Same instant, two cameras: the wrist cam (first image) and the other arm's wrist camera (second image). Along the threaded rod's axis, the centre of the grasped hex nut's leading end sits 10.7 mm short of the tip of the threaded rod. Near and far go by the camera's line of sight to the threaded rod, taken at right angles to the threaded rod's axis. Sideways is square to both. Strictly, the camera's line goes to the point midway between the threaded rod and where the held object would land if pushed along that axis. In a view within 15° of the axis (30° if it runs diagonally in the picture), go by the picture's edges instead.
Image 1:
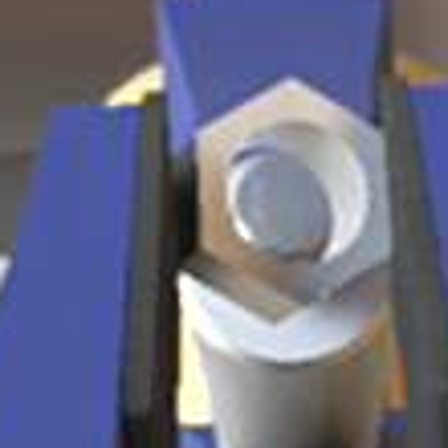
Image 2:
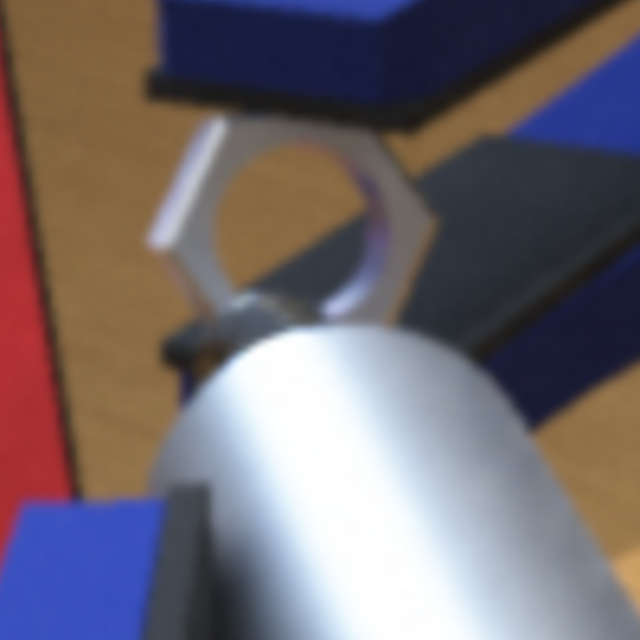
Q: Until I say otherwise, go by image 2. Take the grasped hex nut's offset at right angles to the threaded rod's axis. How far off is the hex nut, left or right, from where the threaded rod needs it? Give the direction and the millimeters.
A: 3.5 mm right
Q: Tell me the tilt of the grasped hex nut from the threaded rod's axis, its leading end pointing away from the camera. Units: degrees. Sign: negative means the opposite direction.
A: -17.2
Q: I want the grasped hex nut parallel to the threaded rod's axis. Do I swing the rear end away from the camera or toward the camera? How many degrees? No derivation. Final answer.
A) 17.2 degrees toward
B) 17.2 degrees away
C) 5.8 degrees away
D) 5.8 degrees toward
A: A
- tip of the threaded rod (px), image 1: (287, 202)
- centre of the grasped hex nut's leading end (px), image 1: (266, 216)
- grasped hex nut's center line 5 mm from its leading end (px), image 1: (297, 191)
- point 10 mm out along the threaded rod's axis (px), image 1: (284, 153)
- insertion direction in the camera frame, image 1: [-0.05, 0.33, 0.94]
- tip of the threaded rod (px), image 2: (268, 365)
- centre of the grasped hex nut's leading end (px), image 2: (302, 232)
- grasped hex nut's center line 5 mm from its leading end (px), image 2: (284, 230)
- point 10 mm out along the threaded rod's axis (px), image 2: (224, 273)
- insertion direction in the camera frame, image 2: [0.27, 0.33, -0.90]
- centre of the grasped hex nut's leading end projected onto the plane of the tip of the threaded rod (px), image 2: (355, 327)
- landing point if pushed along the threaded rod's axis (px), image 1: (270, 263)
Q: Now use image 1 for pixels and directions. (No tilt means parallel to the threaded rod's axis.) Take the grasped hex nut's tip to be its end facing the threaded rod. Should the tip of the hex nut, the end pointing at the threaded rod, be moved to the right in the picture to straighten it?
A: Yes
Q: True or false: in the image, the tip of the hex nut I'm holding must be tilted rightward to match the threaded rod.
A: True
